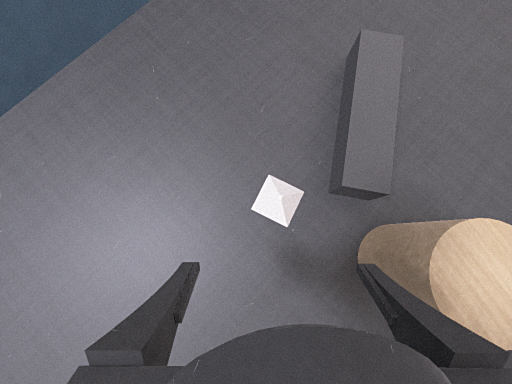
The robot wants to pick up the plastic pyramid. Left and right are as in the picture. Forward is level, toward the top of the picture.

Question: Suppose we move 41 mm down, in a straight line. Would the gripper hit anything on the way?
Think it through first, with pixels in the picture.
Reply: Path of the gripper's tip: (278, 266) to (271, 256)
Height above the table: 95 mm to 54 mm
Nothing is in the way.
Answer: No.

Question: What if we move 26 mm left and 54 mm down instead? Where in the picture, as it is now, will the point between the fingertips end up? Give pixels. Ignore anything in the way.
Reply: (230, 254)

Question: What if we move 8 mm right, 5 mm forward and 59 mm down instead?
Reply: (281, 247)

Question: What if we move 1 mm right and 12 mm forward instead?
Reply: (279, 236)

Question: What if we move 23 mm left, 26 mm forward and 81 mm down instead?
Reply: (237, 217)
